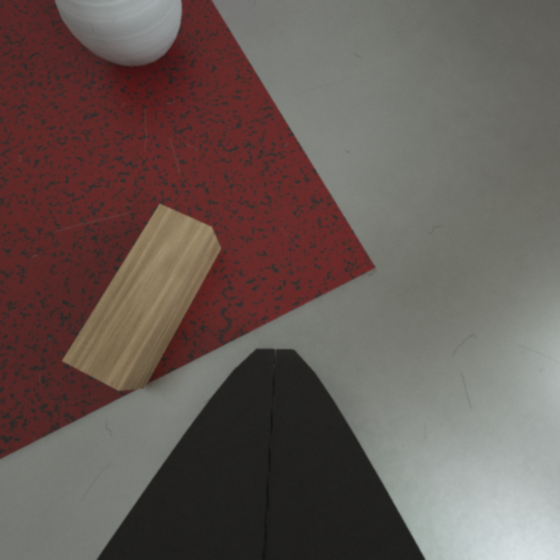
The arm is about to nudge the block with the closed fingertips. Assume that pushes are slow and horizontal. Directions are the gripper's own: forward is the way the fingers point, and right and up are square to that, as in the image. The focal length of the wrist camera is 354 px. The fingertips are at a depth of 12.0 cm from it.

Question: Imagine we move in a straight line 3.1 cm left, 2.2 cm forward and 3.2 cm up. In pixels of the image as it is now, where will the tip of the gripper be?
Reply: (194, 246)

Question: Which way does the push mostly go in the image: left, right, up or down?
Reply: up

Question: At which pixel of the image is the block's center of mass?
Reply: (151, 297)

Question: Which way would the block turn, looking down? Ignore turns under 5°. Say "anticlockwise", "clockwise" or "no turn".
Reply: anticlockwise
